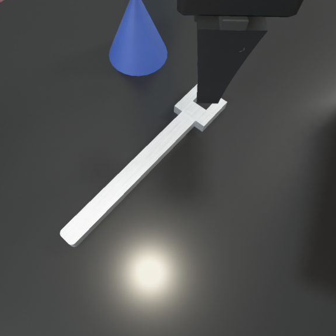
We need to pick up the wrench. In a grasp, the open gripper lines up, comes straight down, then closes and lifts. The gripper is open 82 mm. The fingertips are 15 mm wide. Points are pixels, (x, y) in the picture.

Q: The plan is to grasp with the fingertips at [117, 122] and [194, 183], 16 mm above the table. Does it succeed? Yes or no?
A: No
